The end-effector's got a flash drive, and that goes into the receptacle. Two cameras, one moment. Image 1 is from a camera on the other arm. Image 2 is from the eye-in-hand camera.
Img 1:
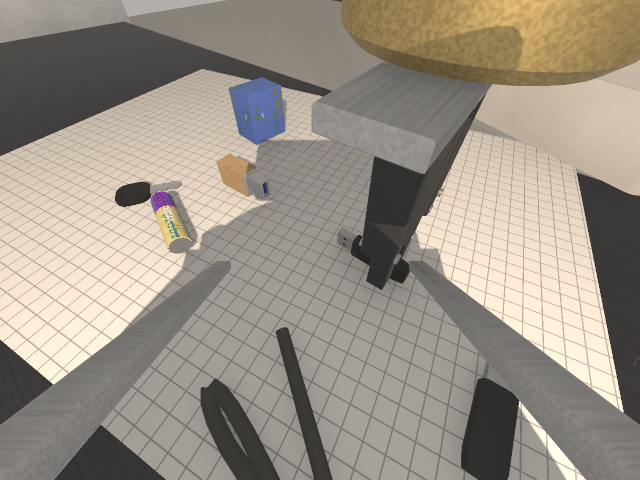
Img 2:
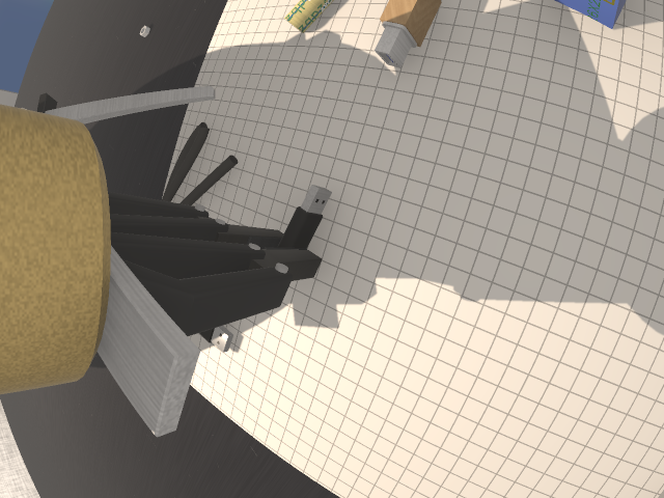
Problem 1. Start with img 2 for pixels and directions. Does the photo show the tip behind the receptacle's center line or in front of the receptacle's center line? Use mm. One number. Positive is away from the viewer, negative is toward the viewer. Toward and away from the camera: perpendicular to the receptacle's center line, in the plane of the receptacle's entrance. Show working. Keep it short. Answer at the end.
Img 2: tip at (322, 188), receptacle at (387, 59)
Img 1: tip at (339, 235), receptacle at (266, 189)
Let g be the gap along the axis, d the offset away from img 2's camera, and s the offset to the right in img 2
s ≈ -2.1 mm
In img 2 it looks 64.8 mm out along the axis: 0.96 g + 0.29 d = 64.8
In img 1 it looks 4.5 mm across the axis (down is positive): 0.95 d - 0.32 s = 4.5
Solving: g = 66.3 mm, d = 4.0 mm
So: 4.0
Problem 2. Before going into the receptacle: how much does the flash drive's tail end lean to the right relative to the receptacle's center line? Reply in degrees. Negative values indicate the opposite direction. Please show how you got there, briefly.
Tip at (322, 188)
20 mm back along its center line: (303, 226)
If it were straight, that would be at (304, 227)
The difference has a component of 1.9 px to the left
At about 2.13 px/mm, that's 1.9 / 2.13 = 0.9 mm
Its tail end leans asin(0.9 / 20) = 3° that way, so its tip points to the right
So: -3
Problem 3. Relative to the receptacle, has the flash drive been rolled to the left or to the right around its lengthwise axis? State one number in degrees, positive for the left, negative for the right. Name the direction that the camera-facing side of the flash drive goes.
0
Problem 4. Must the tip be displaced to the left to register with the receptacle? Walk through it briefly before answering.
Tip at (322, 188), receptacle at (387, 59)
Gap along the axis ≈ 66.4 mm
Pushed straight in, it lands at (382, 59)
Its miss has a component of 4.6 px to the left
Scale that way ≈ 2.21 px/mm
Offset = 4.6 / 2.21 = 2.1 mm
So: No
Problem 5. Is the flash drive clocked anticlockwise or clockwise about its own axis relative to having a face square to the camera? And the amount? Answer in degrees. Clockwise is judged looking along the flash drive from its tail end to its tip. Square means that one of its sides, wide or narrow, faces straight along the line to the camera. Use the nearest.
Anticlockwise, 32°
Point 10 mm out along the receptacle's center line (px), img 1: (276, 194)
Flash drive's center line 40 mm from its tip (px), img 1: (395, 268)
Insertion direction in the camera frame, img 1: [-0.81, -0.45, 0.36]
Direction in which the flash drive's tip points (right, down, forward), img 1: [-0.78, -0.48, 0.39]
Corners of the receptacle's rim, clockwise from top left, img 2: (377, 52), (387, 54), (397, 66), (388, 64)
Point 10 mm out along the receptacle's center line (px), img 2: (378, 78)
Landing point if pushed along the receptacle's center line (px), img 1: (262, 194)
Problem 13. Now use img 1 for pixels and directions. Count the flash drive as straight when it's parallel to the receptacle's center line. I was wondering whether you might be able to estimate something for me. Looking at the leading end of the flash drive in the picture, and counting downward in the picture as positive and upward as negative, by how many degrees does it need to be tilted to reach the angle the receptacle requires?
+2°
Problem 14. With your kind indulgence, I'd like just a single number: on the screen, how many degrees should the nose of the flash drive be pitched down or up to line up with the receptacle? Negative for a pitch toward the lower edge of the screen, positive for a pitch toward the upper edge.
-2°
